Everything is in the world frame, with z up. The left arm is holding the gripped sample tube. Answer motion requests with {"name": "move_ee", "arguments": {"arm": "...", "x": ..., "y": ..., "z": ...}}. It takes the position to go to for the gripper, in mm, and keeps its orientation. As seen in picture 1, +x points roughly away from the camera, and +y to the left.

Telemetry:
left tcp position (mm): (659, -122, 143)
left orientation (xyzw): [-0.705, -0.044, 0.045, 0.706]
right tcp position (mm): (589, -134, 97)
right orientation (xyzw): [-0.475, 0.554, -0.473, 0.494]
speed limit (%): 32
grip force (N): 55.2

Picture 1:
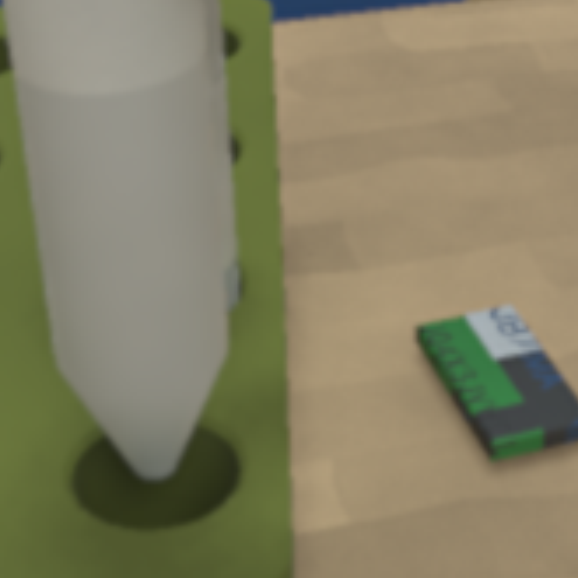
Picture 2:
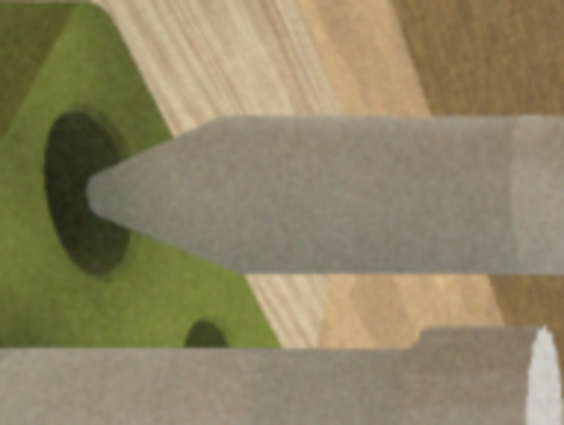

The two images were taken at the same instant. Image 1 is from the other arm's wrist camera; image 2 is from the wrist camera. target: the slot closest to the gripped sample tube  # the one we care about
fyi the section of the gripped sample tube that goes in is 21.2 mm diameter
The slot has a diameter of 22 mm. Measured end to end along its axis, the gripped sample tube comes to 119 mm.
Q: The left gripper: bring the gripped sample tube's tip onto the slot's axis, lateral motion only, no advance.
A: {"name": "move_ee", "arguments": {"arm": "left", "x": 659, "y": -122, "z": 143}}
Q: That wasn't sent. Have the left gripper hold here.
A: {"name": "move_ee", "arguments": {"arm": "left", "x": 659, "y": -122, "z": 143}}
